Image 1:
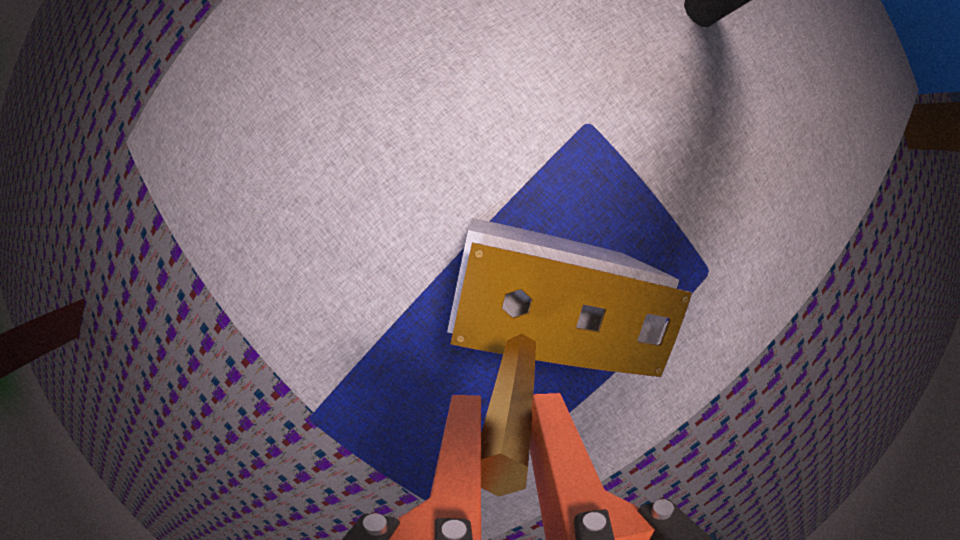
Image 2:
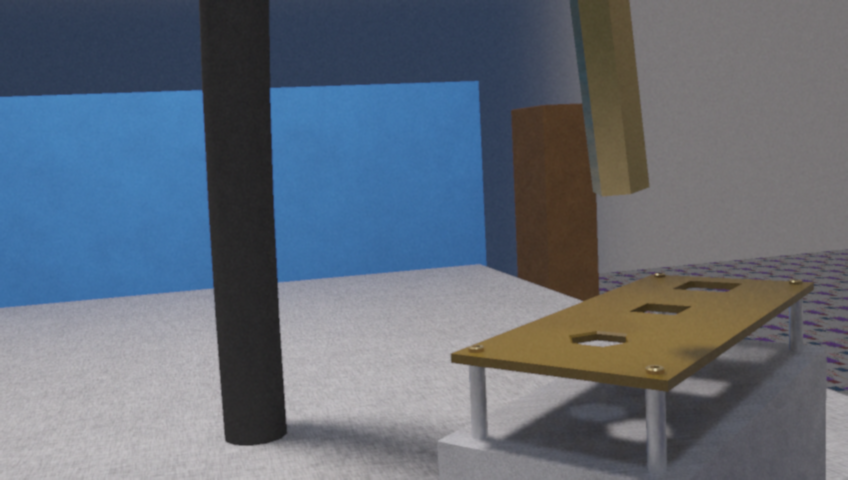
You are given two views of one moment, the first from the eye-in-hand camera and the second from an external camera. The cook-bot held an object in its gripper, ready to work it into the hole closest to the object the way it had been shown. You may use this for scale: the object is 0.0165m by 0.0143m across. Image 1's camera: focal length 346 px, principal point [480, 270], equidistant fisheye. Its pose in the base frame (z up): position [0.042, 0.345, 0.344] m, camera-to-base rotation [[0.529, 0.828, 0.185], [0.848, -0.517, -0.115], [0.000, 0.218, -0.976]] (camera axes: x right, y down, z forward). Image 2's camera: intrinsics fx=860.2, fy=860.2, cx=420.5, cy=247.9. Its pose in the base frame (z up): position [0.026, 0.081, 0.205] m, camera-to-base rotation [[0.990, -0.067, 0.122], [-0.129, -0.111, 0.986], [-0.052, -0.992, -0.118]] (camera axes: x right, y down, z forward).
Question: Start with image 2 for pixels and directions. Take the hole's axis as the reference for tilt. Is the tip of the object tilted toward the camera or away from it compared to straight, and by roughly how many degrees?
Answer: Away from the camera, 9°

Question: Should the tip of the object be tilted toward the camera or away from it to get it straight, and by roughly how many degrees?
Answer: Toward the camera, 9°

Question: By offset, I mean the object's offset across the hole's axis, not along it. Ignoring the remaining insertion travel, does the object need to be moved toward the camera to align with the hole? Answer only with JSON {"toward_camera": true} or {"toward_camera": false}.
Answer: {"toward_camera": false}

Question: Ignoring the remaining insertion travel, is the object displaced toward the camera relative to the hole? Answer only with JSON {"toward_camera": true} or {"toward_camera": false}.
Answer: {"toward_camera": true}

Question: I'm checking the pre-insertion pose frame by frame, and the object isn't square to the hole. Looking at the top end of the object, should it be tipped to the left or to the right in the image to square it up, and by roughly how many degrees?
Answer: To the right, about 5°

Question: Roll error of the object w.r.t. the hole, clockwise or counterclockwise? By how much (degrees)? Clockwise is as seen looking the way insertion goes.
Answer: counterclockwise, 12 deg

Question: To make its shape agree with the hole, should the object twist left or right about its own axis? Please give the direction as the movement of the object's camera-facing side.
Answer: left

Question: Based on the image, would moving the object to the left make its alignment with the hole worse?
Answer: No

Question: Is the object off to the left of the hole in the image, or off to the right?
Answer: It's off to the right.
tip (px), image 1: [521, 348]
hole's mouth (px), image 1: [517, 304]
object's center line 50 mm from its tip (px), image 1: [513, 400]
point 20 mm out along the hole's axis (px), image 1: [520, 315]
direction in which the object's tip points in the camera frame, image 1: [0.17, -0.16, 0.97]
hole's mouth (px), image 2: [599, 338]
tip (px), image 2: [621, 189]
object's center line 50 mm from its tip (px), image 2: [600, 15]
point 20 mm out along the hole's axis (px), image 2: [597, 273]
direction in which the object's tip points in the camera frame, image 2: [0.17, 0.95, 0.25]
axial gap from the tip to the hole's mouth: 45.4 mm
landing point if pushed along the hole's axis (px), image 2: [624, 341]
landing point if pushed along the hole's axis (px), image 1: [513, 317]
